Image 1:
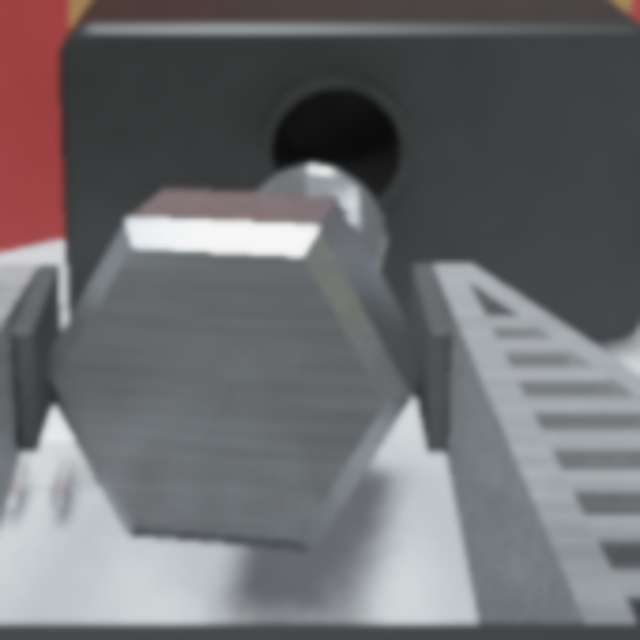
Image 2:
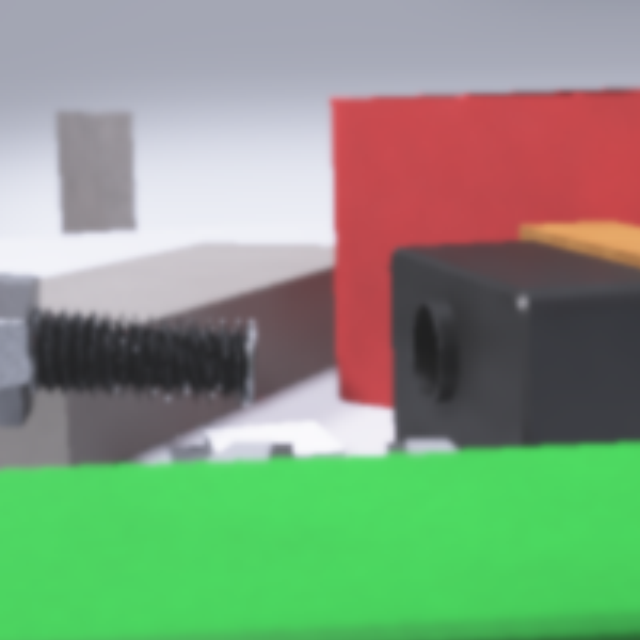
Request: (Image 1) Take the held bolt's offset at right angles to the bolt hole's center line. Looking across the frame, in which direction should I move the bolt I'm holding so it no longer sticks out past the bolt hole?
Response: To the right.
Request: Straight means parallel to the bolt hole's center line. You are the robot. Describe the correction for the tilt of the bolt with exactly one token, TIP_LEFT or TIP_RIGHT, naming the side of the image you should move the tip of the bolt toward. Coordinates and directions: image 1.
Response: TIP_LEFT
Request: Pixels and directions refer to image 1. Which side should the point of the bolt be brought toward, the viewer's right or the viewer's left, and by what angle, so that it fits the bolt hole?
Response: The viewer's left, 9°
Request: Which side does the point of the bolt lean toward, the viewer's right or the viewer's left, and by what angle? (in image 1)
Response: The viewer's right, 9°
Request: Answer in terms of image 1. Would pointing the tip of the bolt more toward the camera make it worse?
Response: No
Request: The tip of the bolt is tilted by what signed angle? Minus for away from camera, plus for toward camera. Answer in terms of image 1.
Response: -7°
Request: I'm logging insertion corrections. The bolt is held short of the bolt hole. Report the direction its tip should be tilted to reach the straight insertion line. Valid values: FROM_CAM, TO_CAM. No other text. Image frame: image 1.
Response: TO_CAM
